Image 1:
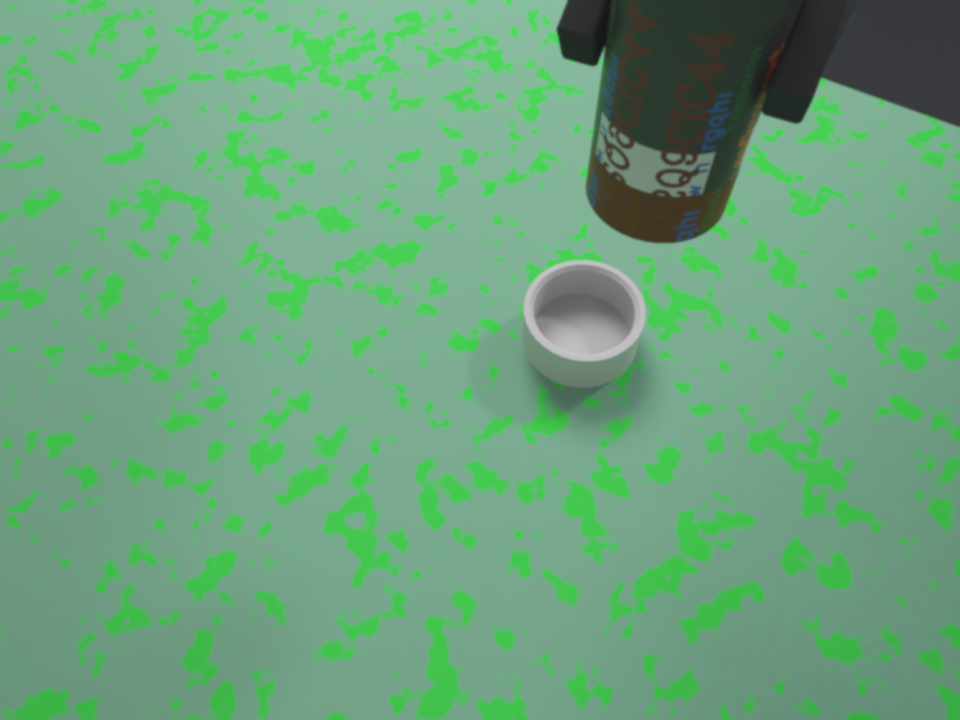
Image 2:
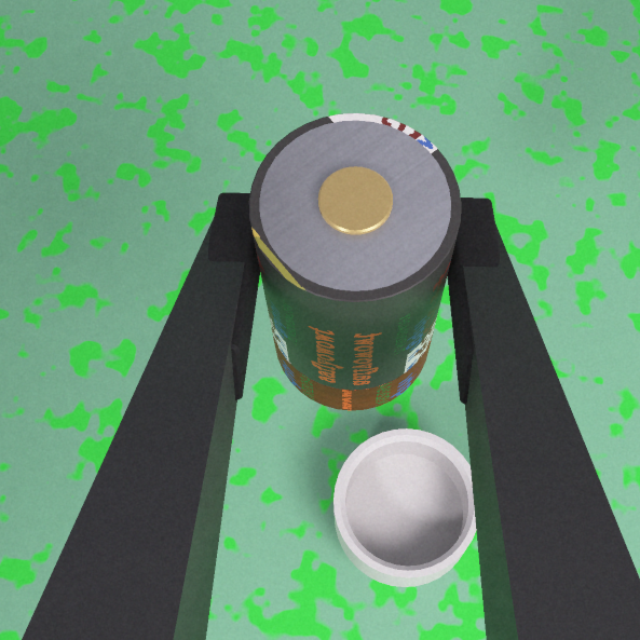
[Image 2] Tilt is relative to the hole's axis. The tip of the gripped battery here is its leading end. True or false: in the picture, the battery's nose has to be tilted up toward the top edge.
False
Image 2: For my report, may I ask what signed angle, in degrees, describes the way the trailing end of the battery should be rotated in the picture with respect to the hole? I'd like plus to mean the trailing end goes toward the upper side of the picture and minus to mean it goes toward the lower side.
+2°
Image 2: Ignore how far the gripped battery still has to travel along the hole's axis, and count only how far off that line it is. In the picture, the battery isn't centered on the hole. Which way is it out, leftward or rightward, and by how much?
Leftward, 16.1 mm
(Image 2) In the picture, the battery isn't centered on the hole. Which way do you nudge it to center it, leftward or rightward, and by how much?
Rightward, 16.1 mm
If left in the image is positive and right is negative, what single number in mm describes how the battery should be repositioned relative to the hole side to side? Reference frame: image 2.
-16.1 mm
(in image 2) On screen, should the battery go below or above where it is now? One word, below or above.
below
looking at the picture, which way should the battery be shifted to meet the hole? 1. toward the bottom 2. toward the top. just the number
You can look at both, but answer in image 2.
1
